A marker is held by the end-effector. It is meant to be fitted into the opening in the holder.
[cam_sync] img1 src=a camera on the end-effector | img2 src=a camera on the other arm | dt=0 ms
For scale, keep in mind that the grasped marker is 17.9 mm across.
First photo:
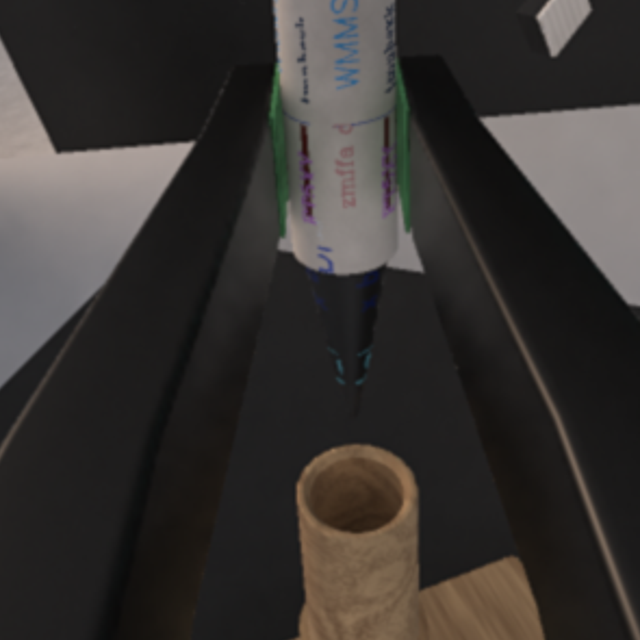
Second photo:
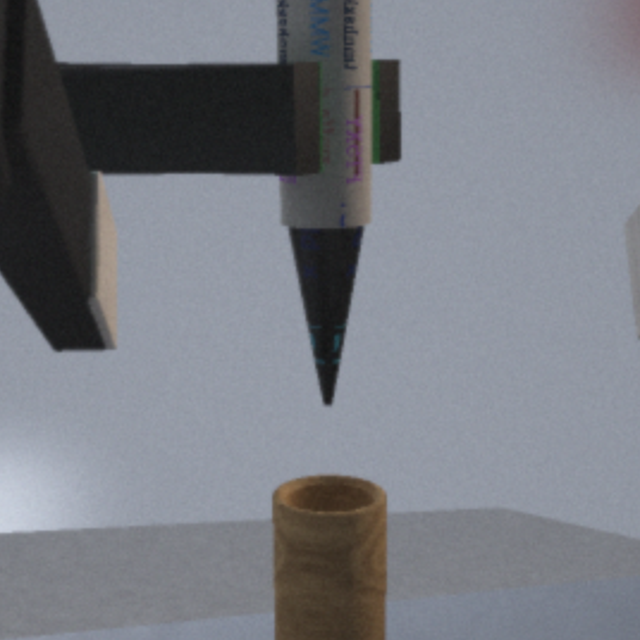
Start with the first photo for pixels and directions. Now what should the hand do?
It's lined up and straight, so guide it straight in.
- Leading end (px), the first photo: (353, 414)
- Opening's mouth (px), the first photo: (356, 488)
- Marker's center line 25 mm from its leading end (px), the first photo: (348, 304)
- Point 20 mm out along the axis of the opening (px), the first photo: (352, 410)
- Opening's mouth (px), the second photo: (329, 493)
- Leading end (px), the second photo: (327, 404)
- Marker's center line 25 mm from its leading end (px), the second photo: (326, 284)
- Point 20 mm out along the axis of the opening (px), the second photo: (328, 401)
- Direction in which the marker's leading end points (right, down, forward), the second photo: [0.03, 0.97, 0.25]
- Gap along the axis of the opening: 19 mm
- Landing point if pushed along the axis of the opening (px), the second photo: (328, 493)
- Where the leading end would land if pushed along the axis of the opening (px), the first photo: (356, 489)
